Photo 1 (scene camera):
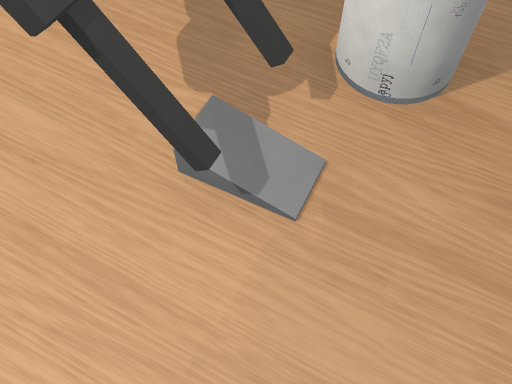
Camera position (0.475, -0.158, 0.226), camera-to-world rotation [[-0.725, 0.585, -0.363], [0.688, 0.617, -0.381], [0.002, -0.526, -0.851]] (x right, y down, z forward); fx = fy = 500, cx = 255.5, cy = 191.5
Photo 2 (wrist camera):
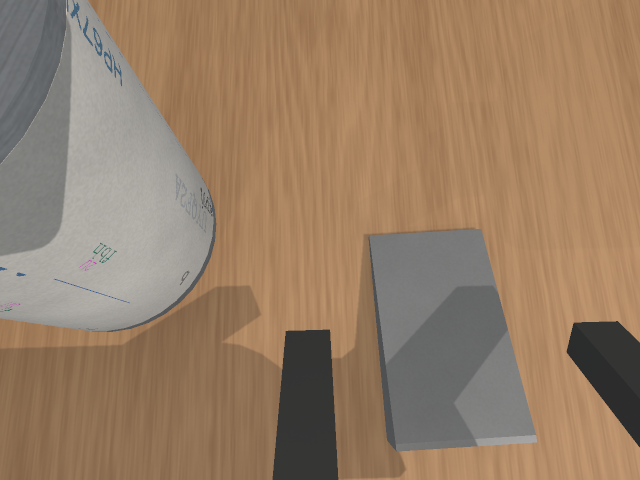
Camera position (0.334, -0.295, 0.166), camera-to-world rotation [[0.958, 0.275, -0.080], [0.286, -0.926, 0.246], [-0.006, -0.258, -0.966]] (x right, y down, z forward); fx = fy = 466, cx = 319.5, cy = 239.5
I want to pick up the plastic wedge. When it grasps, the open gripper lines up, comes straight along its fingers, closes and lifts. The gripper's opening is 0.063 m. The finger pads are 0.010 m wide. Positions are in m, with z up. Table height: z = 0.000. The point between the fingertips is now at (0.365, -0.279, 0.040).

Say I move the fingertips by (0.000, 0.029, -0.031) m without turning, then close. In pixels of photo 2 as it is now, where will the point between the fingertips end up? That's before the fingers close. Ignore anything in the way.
(444, 263)

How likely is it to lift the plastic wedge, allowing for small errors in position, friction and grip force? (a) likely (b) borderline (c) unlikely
c

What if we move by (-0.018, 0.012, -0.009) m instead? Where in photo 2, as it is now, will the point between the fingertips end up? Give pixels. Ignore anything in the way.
(391, 283)

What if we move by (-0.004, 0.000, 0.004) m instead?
(439, 334)

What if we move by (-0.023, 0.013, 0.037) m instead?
(400, 232)

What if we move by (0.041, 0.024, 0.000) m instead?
(619, 297)

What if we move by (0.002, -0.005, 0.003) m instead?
(455, 361)

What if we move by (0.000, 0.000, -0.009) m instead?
(441, 341)
